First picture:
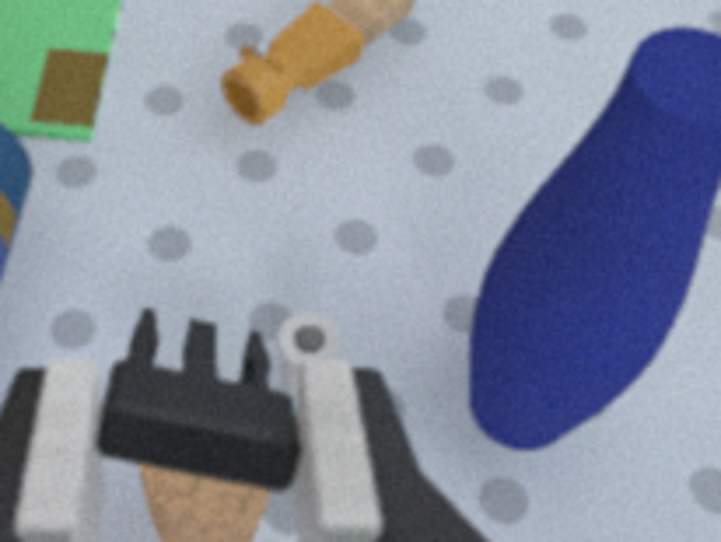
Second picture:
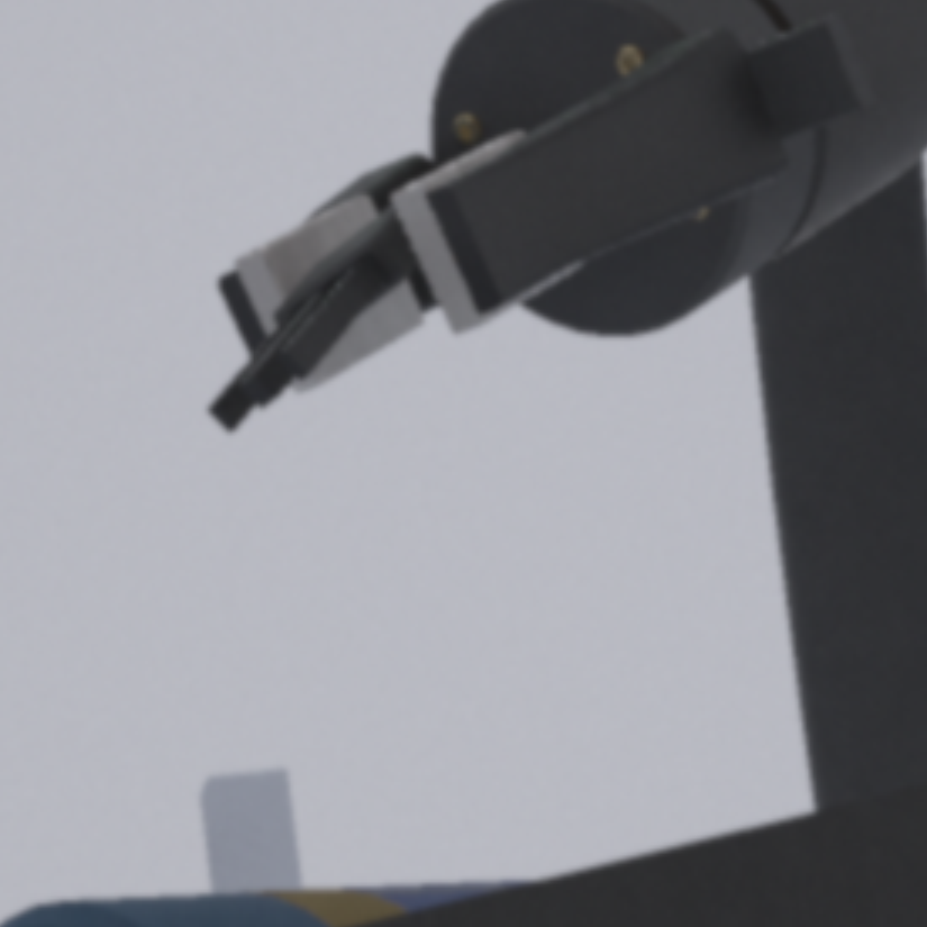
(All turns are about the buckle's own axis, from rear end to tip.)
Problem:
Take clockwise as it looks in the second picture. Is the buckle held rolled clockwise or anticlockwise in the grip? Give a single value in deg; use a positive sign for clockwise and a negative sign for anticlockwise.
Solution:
-12
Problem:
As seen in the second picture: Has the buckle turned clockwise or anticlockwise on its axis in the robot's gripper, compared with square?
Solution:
anticlockwise
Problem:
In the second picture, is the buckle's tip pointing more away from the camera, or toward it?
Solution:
toward
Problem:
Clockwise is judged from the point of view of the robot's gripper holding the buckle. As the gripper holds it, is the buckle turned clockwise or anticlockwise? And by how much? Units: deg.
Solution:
clockwise, 12°
